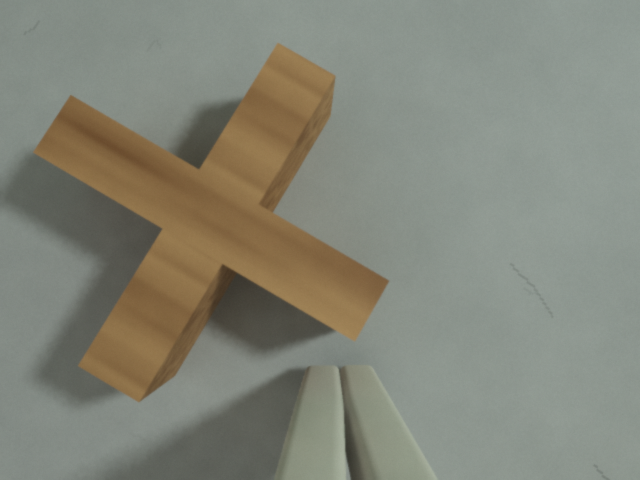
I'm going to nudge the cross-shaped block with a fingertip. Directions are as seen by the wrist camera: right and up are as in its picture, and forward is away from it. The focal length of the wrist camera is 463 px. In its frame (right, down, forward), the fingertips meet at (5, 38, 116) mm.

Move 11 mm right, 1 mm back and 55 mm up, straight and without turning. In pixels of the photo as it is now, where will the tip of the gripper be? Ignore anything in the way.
(383, 172)

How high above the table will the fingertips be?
10 mm

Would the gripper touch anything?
Yes.

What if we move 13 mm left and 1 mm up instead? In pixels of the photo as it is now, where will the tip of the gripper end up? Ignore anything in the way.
(286, 386)
